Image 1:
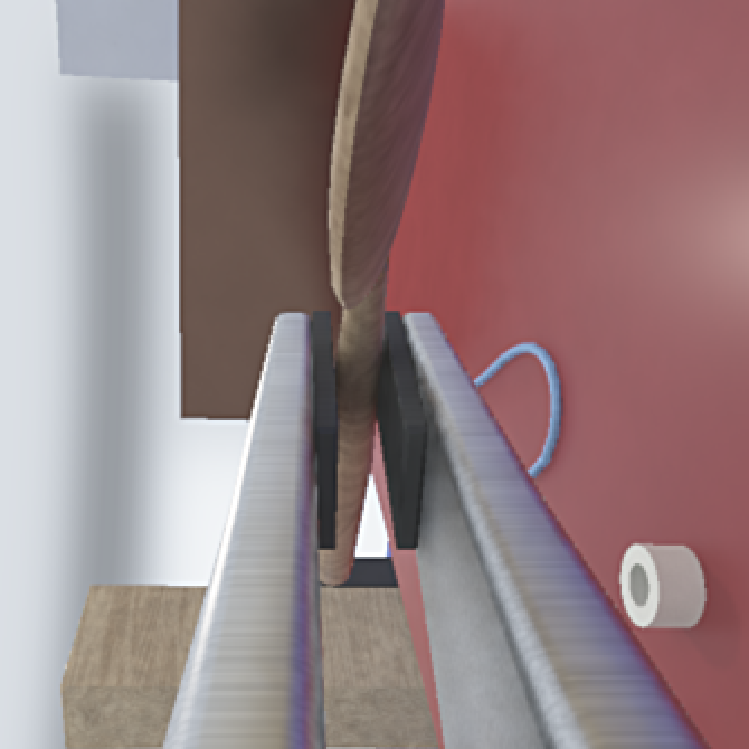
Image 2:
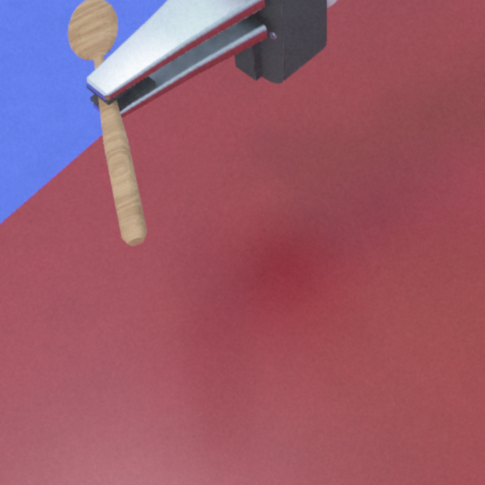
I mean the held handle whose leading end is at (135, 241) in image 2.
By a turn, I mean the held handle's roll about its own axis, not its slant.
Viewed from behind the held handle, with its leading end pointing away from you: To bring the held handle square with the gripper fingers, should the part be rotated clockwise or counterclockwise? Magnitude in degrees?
Counterclockwise, 17°

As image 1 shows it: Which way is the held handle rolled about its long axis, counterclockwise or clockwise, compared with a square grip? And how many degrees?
Clockwise, 17°
